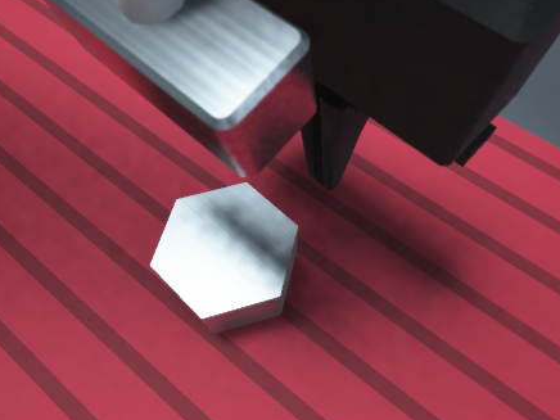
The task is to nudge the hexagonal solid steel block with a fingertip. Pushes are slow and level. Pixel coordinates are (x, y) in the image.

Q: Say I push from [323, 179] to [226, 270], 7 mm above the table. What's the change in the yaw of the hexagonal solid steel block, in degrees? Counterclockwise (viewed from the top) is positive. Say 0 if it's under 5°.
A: 0
